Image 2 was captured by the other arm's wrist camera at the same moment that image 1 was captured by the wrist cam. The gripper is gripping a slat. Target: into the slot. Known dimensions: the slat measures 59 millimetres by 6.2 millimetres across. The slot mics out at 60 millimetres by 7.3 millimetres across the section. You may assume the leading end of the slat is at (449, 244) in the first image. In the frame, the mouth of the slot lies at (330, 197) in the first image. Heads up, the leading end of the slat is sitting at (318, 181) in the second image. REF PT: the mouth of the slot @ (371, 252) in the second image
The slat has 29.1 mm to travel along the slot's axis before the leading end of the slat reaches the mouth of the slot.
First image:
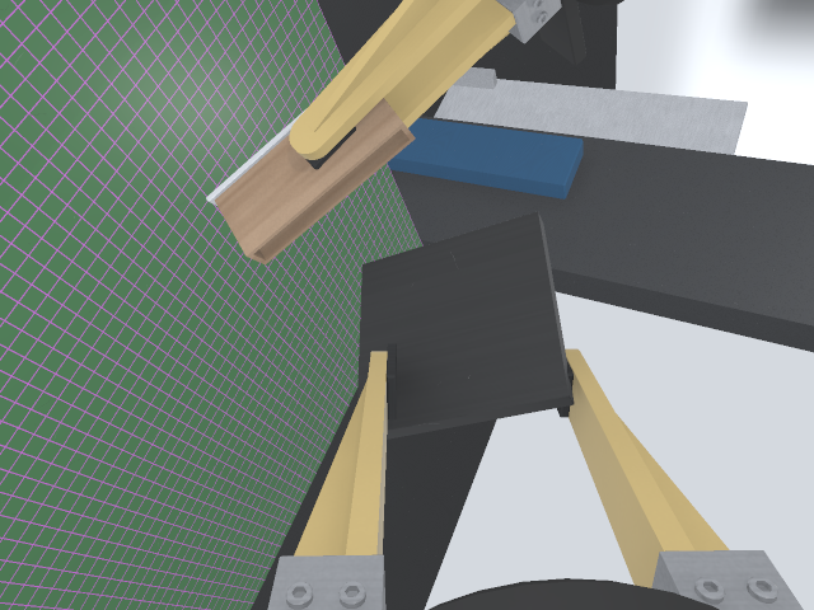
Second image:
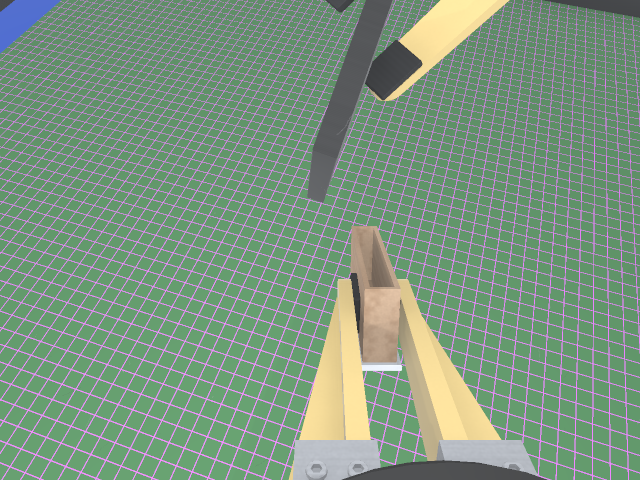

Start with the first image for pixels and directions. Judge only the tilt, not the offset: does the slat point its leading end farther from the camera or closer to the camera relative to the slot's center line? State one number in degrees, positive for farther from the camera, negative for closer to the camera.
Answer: +17.6
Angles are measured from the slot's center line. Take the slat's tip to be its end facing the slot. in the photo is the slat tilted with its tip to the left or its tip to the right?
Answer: right
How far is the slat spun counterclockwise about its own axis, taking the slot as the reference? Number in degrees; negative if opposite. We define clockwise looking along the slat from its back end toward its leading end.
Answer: -1.4
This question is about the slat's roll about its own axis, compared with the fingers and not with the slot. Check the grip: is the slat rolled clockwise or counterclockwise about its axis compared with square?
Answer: Counterclockwise
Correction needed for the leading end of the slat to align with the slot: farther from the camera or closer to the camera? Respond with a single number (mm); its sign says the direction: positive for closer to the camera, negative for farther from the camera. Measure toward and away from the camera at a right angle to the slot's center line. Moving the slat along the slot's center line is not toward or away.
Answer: +16.0
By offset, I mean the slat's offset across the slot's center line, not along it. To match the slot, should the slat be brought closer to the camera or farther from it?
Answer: Closer
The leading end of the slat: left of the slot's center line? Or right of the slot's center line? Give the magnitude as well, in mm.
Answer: 21.7 mm right
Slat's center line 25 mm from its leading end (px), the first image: (453, 311)
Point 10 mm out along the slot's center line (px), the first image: (346, 220)
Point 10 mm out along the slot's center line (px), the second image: (372, 224)
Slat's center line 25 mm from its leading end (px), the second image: (345, 105)
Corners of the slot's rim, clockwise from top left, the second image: (355, 227), (373, 227), (394, 286), (369, 286)
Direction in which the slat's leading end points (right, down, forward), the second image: [-0.33, 0.94, -0.12]
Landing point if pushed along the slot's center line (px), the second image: (318, 273)
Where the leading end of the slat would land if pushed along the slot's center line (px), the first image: (401, 180)
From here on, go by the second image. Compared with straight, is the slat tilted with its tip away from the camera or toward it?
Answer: It's tilted with its tip toward the camera.
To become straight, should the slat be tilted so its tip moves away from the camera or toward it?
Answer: It should be tilted so its tip moves away from the camera.
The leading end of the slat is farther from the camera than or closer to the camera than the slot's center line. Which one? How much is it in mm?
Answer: 20.5 mm closer
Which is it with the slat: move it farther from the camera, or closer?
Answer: Move it farther from the camera, 20.5 mm.
